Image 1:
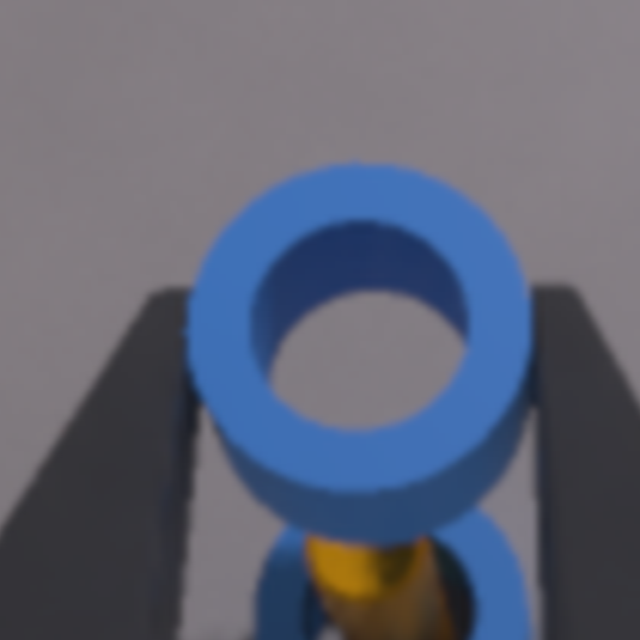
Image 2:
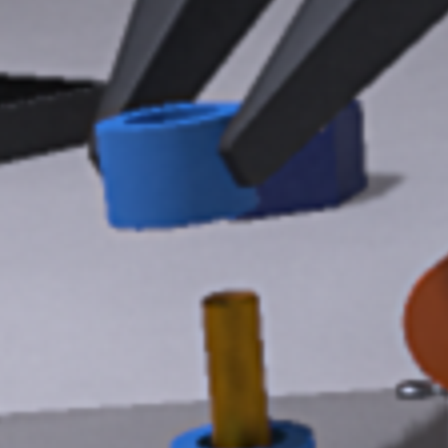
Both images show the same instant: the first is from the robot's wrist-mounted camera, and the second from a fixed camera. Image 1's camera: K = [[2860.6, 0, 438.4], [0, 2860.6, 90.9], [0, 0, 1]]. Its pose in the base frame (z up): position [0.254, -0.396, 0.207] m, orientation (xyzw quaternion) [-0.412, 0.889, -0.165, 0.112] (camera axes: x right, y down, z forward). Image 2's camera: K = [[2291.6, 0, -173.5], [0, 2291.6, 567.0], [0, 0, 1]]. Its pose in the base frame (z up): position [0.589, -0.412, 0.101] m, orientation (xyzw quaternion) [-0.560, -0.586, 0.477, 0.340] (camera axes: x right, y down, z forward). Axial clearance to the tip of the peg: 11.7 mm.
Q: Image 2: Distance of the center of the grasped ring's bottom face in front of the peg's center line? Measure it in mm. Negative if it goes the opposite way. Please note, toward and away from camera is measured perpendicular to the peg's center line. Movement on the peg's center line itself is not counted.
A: 3.9
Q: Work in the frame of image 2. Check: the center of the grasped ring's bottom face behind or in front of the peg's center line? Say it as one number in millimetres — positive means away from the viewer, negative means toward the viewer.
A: -3.9
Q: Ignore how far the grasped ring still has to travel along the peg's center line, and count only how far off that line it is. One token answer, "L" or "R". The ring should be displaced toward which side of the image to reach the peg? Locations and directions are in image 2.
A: R
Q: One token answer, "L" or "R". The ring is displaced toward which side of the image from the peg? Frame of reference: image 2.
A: L
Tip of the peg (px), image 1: (365, 543)
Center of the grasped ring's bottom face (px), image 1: (371, 389)
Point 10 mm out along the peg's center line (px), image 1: (350, 501)
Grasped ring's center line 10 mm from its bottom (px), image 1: (361, 337)
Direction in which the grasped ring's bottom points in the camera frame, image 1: [0.04, 0.39, 0.92]
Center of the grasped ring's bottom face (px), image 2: (182, 215)
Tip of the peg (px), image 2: (229, 295)
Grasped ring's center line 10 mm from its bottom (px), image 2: (173, 135)
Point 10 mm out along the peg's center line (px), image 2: (223, 218)
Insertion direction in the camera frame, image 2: [0.14, 0.94, 0.31]
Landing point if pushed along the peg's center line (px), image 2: (190, 306)
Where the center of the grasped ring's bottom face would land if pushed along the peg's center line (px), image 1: (387, 444)
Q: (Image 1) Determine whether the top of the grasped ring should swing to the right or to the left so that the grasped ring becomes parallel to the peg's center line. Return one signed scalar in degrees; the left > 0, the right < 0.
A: 2
